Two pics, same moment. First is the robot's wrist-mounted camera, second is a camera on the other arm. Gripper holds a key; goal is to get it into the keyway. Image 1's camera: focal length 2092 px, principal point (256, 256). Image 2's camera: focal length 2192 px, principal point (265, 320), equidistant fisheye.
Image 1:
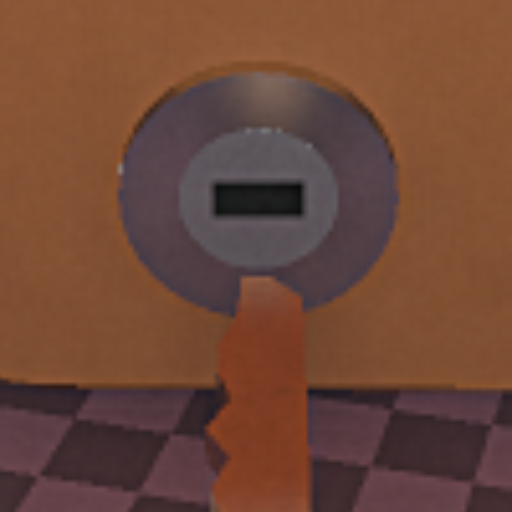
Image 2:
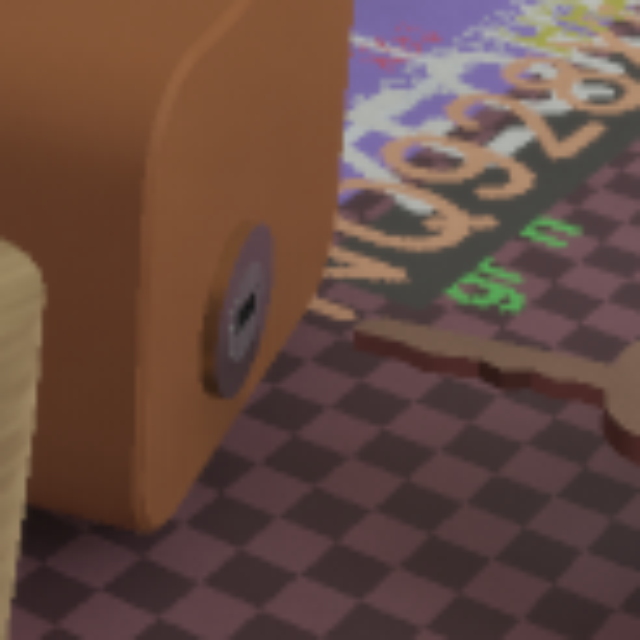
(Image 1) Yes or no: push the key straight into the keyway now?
Yes. It's lined up and straight, so slide it straight in.
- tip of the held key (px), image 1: (255, 292)
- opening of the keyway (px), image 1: (258, 199)
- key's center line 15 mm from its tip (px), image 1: (255, 405)
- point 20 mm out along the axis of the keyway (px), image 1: (255, 331)
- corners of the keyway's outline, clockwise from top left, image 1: (211, 180), (305, 181), (304, 218), (212, 217)
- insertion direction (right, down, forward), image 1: [0.01, -0.50, 0.86]
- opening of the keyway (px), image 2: (245, 311)
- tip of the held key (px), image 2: (355, 335)
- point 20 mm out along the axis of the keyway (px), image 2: (397, 344)
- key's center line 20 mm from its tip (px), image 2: (510, 367)
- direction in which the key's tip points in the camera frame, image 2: [-0.95, -0.20, 0.23]
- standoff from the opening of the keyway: 14.5 mm
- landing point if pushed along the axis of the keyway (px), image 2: (245, 311)
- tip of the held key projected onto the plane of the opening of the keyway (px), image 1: (258, 199)
